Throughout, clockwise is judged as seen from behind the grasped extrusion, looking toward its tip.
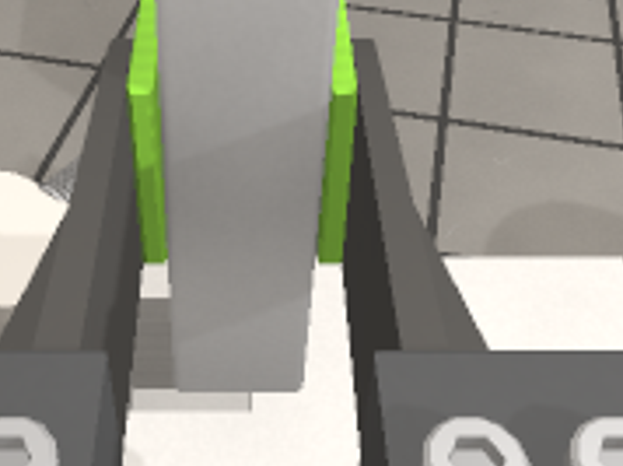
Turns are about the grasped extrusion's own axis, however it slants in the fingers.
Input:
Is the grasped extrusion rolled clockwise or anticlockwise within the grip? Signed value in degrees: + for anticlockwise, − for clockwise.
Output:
1

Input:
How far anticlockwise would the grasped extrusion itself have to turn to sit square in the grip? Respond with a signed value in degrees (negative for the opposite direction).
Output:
-1
